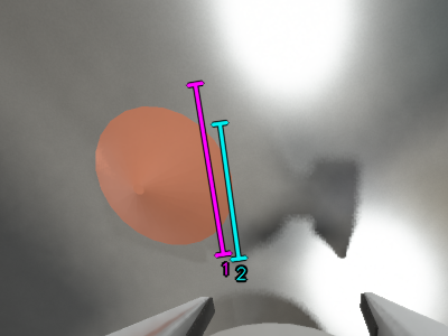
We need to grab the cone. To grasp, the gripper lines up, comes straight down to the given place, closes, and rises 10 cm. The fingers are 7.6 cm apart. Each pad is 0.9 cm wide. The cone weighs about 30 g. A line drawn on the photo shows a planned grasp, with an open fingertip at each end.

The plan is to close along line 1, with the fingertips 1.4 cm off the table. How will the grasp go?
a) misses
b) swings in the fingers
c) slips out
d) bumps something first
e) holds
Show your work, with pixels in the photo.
Open fingertips: (195, 84) and (223, 254)
Way in: clear.
Between the pads: nothing. They close 0.6 cm short of it.
Answer: a
